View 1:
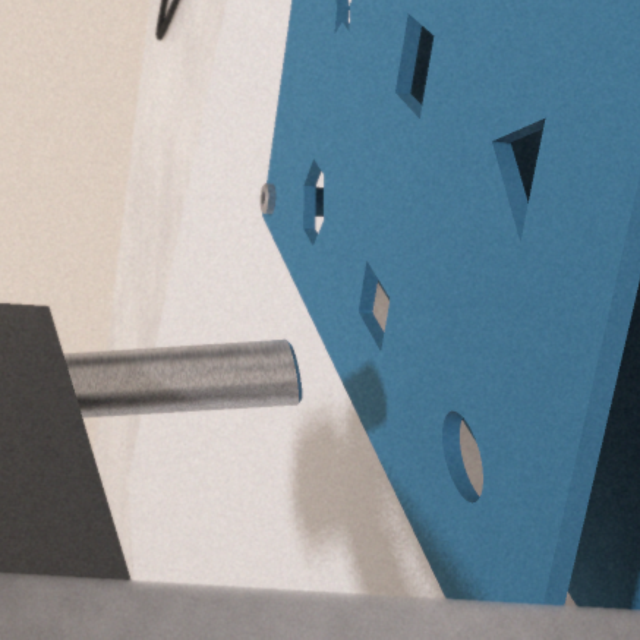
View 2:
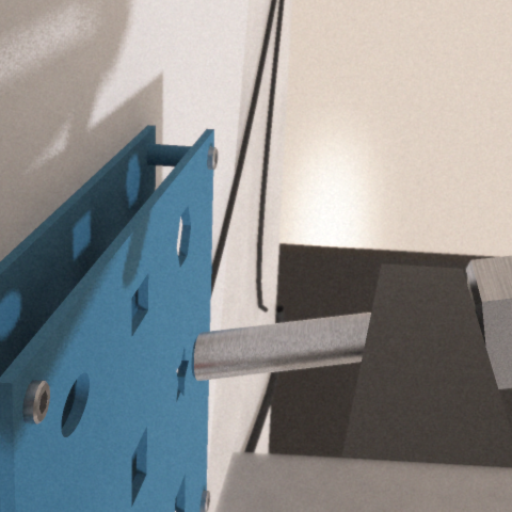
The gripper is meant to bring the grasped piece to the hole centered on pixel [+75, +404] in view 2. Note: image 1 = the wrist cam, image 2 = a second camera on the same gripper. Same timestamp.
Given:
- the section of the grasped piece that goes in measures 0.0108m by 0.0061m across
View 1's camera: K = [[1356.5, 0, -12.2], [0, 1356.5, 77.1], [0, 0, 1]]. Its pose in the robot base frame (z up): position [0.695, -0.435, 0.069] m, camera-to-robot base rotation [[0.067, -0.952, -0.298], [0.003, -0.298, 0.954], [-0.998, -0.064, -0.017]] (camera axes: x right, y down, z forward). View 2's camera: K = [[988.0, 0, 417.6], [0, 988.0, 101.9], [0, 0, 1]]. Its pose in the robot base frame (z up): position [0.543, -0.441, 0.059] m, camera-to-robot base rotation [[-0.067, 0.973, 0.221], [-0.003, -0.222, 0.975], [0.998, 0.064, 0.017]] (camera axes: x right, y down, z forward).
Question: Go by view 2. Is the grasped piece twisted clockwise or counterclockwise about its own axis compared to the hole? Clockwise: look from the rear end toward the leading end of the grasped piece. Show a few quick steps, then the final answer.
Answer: Across its leading end, its midline runs from x=194, y=341 to x=199, y=370
Matched to the hole, that would run from x=194, y=341 to x=199, y=371
So it's rolled about 2° counterclockwise
=> Counterclockwise

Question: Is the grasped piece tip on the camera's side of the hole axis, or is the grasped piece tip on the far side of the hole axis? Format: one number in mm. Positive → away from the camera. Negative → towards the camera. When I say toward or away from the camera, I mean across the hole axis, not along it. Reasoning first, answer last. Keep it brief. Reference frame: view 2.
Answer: View 2: leading end at x=197, y=356, hole at x=75, y=404
View 1: leading end at x=295, y=371, hole at x=461, y=455
Let g be the gap along the axis, d the offset away from view 2's camera, and s the offset downward in view 2
s ≈ -7.9 mm
In view 2 it looks 17.0 mm out along the axis: 0.96 g + 0.28 d + 0.01 s = 17.0
In view 1 it looks -8.2 mm across the axis (down is positive): -0.88 d - 0.48 s = -8.2
Solving: g = 13.8 mm, d = 13.6 mm
=> +13.6

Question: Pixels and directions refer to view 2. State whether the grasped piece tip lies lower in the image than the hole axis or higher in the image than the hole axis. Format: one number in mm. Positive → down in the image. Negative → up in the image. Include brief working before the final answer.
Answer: Leading end at x=197, y=356, hole at x=75, y=404
Gap along the axis ≈ 13.8 mm
Pushed straight in, it lands at x=109, y=351
Its miss has a component of 55.0 px up in the image
Scale that way ≈ 6.99 px/mm
Offset = 55.0 / 6.99 = 7.9 mm
=> -7.9

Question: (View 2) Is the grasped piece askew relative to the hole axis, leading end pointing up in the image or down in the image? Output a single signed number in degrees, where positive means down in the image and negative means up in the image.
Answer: +10
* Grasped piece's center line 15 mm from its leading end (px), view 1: x=162, y=379
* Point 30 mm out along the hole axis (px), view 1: x=170, y=438
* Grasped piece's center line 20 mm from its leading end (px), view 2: x=323, y=341
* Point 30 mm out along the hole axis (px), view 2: x=287, y=416
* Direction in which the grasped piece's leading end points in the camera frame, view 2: [-0.99, 0.11, -0.03]
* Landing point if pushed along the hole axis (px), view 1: x=415, y=378

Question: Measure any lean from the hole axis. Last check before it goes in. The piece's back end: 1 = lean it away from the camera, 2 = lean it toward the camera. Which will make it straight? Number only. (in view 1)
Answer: 2

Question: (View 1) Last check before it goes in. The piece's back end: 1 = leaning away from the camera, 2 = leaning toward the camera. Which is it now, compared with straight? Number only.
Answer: 1
